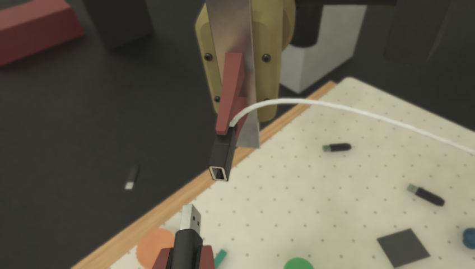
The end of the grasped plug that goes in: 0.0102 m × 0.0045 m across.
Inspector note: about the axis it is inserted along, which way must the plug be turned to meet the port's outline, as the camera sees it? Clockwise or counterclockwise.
clockwise

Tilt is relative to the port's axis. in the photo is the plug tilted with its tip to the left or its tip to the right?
left

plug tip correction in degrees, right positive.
10

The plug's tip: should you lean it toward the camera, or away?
toward

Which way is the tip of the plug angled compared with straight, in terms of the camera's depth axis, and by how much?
Away from the camera, 9°

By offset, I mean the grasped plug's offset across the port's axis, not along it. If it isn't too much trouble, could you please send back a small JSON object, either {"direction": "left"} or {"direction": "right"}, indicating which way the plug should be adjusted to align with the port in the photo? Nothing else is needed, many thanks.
{"direction": "right"}
